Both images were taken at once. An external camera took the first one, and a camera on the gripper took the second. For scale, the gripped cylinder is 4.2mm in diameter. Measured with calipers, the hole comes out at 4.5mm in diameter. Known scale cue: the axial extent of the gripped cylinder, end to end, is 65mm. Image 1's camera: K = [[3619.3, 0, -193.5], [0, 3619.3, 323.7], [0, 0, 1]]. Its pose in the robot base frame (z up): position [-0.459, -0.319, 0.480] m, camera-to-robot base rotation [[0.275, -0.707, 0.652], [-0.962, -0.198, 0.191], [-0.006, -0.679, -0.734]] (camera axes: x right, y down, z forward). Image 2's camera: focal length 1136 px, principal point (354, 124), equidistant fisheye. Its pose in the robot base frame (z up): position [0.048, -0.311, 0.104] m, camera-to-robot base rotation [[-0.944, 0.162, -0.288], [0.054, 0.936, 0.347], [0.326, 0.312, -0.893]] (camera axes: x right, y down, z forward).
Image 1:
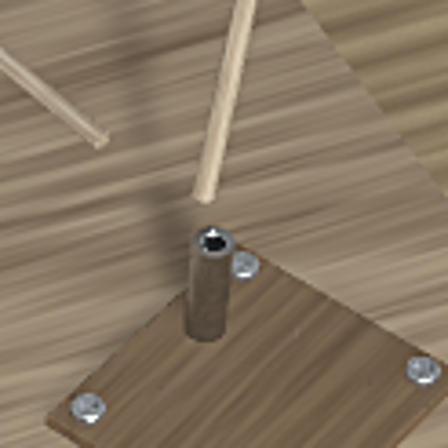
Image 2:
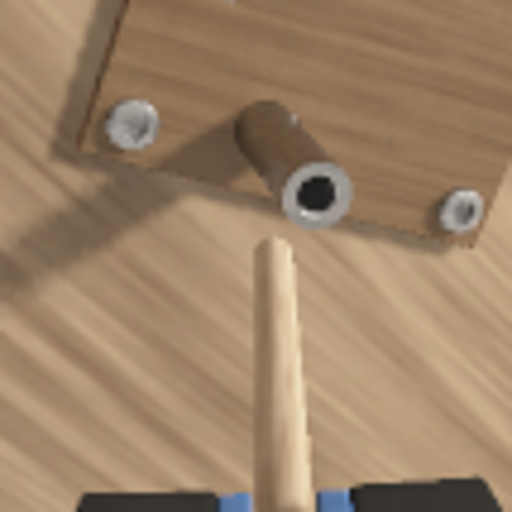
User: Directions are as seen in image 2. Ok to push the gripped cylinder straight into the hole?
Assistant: No. Swing the gripped cylinder's back end 14 degrees right and 3 degrees down in the image, pivoting on its tip. Shift the gripped cylinder 7 mm right and 4 mm up in the image. Then push it straight in.
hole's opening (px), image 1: (213, 241)
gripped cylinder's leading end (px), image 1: (202, 195)
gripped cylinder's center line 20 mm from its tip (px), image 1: (222, 105)
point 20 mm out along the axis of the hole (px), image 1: (222, 166)
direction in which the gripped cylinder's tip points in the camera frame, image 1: [-0.12, 0.82, 0.56]
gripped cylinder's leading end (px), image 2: (273, 255)
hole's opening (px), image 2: (317, 196)
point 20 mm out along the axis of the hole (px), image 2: (379, 272)
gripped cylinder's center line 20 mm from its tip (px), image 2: (276, 339)
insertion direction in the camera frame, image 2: [-0.33, -0.31, 0.89]
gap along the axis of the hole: 5 mm
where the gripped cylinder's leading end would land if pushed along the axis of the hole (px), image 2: (262, 238)
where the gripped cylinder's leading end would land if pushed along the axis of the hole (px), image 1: (201, 213)
